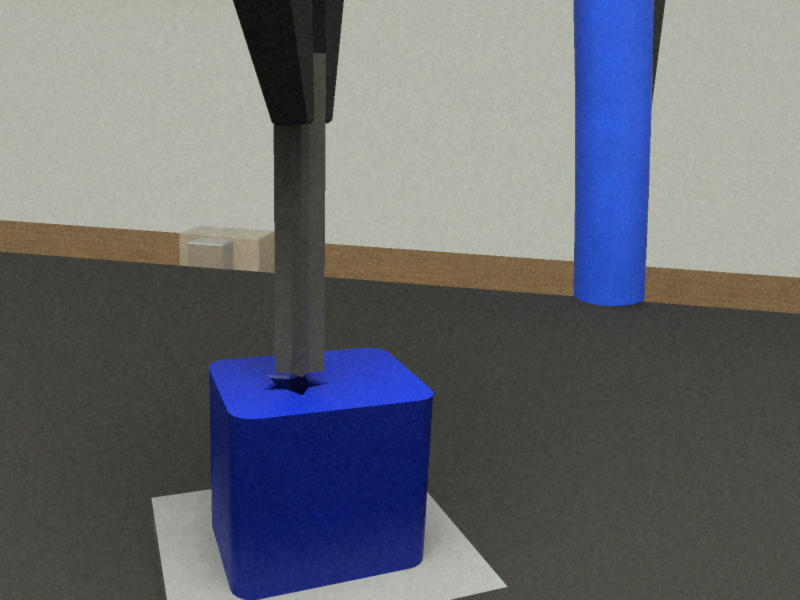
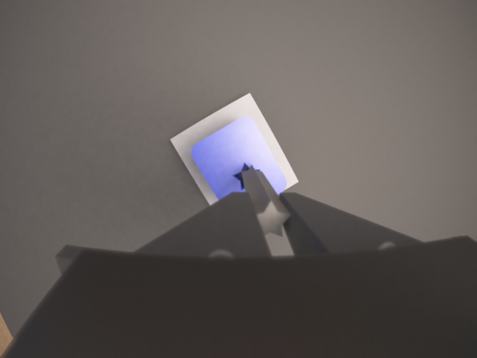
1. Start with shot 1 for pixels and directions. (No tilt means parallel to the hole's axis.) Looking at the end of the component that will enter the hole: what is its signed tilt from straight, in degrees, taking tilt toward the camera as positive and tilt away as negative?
3°
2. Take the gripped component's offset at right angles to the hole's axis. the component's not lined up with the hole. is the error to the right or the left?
to the right
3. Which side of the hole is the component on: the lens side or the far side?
the lens side
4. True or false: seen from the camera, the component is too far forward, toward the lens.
True
